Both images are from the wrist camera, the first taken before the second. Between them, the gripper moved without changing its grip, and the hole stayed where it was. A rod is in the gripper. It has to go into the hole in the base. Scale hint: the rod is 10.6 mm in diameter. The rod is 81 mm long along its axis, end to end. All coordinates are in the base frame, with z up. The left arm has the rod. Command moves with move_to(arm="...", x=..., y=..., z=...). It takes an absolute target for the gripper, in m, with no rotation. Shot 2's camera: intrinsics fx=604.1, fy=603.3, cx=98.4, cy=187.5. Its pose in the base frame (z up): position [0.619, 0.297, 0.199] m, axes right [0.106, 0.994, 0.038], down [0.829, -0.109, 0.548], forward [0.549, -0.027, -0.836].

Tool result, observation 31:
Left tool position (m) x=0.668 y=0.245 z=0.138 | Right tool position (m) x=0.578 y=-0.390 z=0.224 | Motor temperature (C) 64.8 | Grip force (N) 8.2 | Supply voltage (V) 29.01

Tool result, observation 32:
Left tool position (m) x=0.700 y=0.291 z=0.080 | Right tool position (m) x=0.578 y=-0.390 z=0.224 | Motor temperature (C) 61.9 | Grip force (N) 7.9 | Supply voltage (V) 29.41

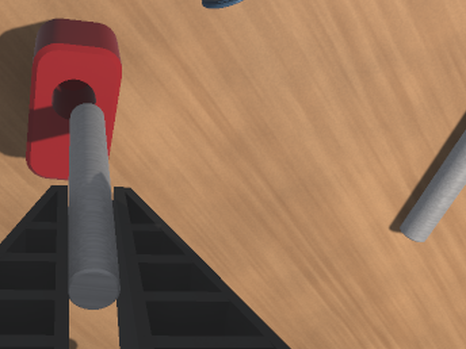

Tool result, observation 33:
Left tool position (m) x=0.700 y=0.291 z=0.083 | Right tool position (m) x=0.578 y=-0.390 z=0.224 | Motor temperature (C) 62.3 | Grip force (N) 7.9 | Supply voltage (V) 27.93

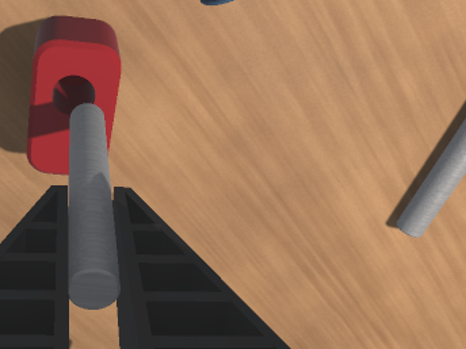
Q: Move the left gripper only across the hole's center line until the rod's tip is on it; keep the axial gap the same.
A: move_to(arm="left", x=0.695, y=0.287, z=0.083)
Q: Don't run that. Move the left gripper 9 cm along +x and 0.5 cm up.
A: move_to(arm="left", x=0.790, y=0.291, z=0.088)
